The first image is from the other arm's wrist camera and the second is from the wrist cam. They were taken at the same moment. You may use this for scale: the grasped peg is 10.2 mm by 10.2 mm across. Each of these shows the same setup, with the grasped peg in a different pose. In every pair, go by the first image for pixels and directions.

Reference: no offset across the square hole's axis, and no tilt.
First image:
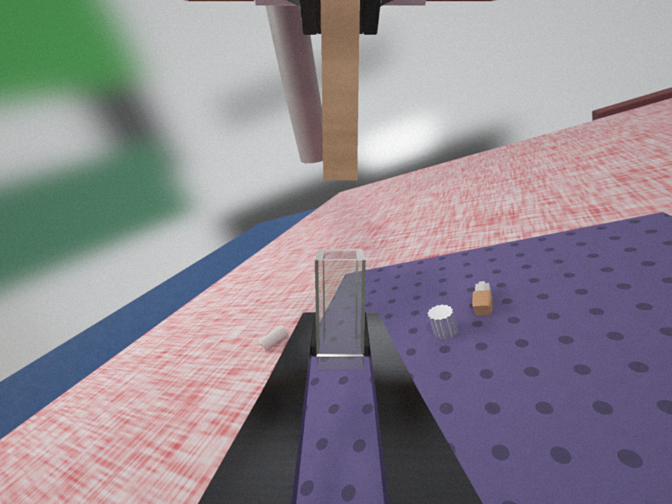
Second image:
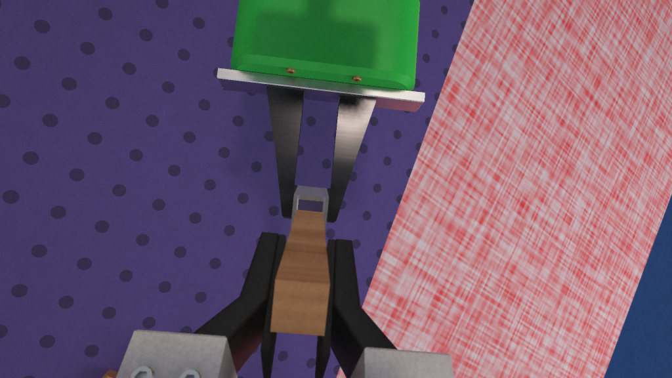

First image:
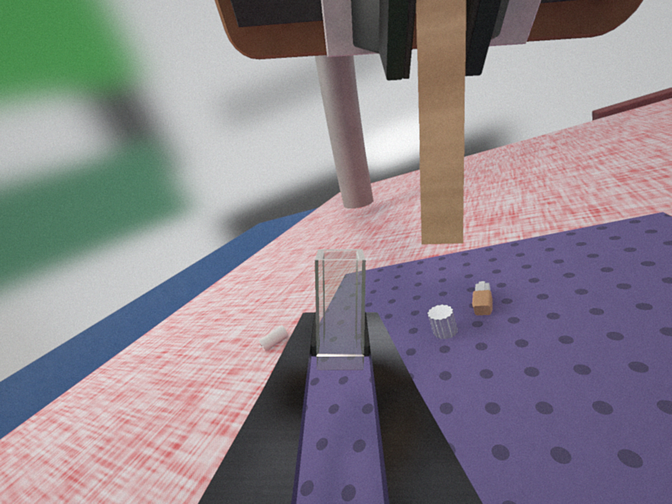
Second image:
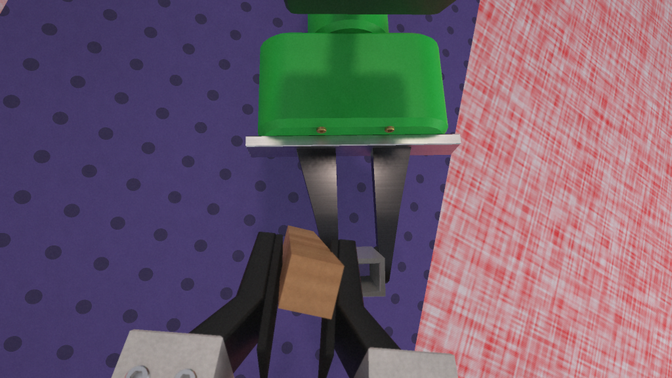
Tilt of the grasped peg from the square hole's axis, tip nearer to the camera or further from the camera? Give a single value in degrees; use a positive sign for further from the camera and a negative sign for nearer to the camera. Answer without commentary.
1
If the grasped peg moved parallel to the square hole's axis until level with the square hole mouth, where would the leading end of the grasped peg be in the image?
(438, 268)

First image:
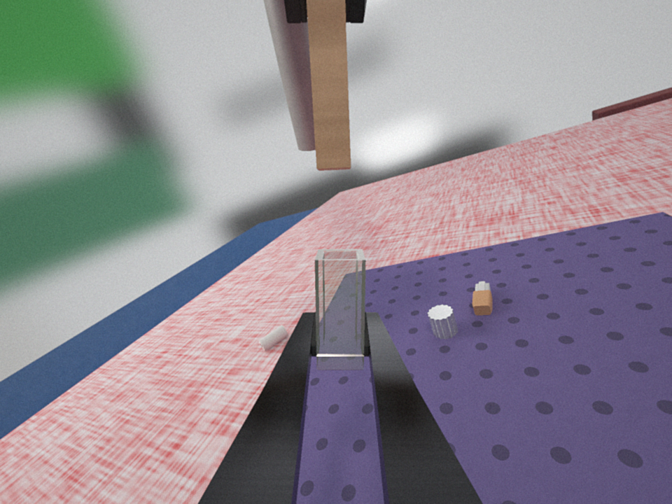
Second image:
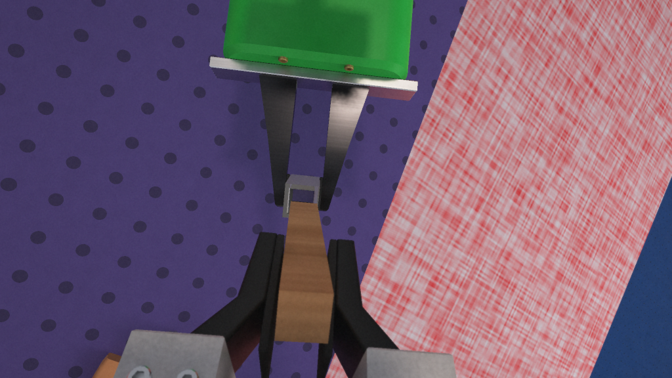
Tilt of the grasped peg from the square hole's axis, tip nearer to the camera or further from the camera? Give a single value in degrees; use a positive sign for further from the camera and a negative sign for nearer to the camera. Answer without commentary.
-2
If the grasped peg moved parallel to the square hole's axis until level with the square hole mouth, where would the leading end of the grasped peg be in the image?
(334, 254)

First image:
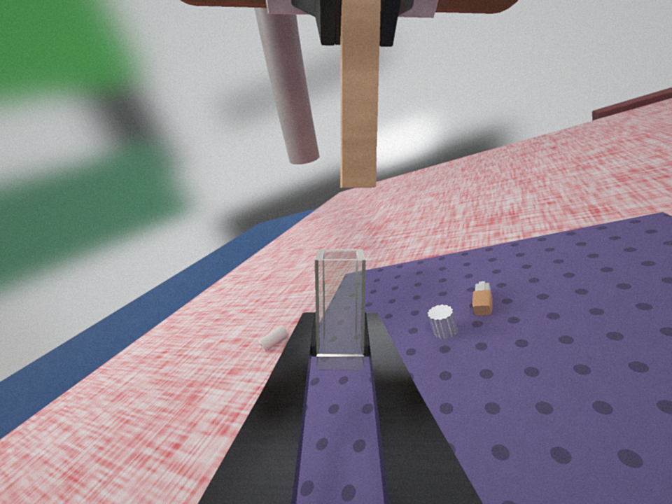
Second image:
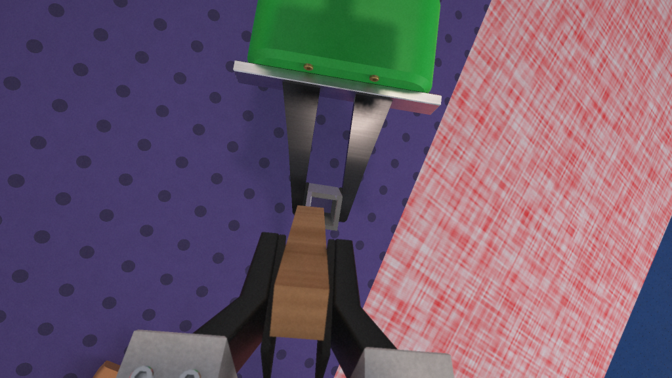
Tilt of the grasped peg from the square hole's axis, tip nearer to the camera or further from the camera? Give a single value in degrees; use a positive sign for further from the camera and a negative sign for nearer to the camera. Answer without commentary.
-2
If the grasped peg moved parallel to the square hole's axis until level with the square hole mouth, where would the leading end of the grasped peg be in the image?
(356, 254)
